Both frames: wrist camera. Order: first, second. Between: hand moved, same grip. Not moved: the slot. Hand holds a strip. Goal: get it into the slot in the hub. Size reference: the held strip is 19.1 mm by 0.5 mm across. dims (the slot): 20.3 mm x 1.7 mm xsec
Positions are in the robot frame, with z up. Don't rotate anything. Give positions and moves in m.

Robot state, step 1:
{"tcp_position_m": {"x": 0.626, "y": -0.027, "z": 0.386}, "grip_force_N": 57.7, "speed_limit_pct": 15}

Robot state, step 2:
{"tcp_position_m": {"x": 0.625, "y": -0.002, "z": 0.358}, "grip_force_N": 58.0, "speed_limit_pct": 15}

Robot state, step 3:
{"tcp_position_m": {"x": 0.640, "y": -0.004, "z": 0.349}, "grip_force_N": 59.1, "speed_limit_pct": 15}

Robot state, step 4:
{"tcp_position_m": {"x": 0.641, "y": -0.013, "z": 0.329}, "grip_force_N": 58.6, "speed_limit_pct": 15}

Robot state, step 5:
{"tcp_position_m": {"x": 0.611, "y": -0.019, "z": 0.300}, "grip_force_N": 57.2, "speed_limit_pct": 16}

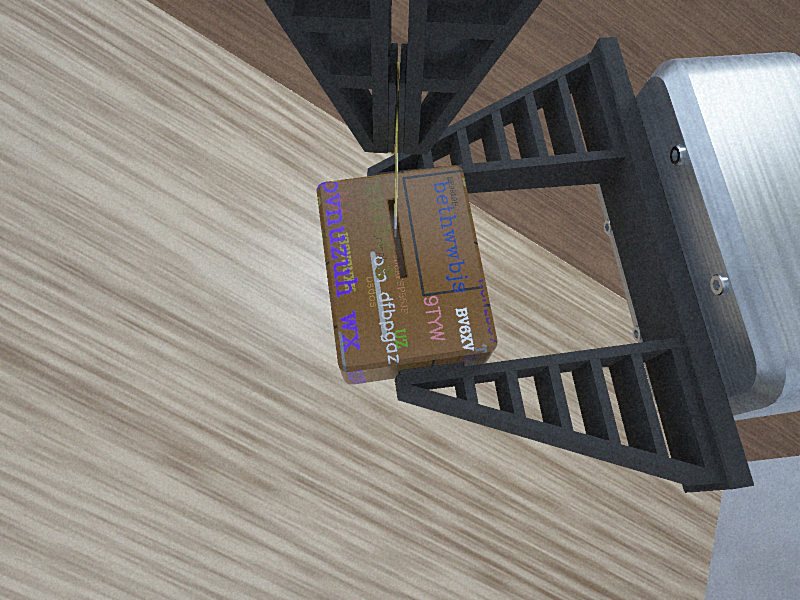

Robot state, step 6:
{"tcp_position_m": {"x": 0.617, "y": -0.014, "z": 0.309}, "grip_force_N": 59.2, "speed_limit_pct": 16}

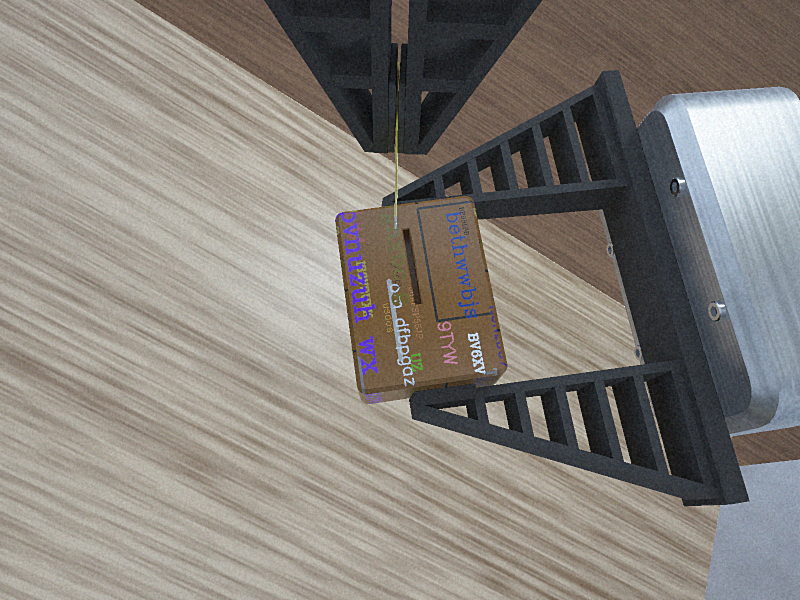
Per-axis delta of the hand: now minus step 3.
{"x": -0.023, "y": -0.010, "z": -0.040}

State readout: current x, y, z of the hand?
{"x": 0.617, "y": -0.014, "z": 0.309}
